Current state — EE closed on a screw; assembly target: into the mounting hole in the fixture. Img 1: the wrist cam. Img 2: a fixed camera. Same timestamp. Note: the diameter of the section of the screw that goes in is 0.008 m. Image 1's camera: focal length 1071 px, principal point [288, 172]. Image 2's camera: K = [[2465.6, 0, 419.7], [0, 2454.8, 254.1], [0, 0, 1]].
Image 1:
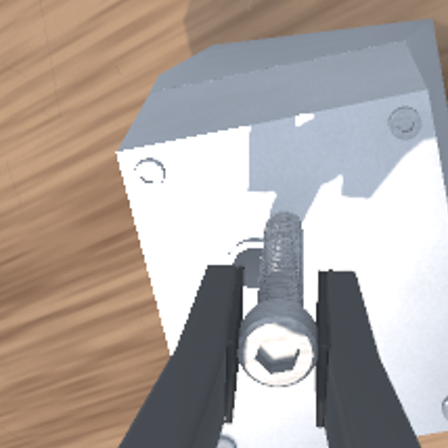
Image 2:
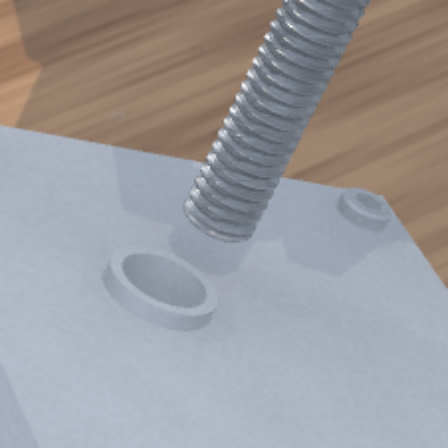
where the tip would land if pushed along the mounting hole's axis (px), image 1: [283, 223]
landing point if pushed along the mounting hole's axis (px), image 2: [206, 244]
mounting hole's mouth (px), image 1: [254, 268]
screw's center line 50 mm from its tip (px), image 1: [277, 353]
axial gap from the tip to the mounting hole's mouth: 3 mm
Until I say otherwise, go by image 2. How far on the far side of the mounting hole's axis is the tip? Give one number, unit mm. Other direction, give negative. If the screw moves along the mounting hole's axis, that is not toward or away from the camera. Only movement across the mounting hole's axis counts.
11
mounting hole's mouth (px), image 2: [164, 280]
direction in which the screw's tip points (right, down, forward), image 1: [0.01, -0.33, 0.94]
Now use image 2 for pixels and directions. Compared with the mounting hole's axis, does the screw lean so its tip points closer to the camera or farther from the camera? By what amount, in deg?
farther, 1.5°
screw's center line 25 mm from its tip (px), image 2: [316, 19]
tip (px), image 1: [283, 228]
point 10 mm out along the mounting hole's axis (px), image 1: [251, 288]
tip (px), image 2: [217, 221]
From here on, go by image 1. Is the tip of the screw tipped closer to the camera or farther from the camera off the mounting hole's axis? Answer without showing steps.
closer
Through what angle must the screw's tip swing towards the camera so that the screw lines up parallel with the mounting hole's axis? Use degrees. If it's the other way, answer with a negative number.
-1.5
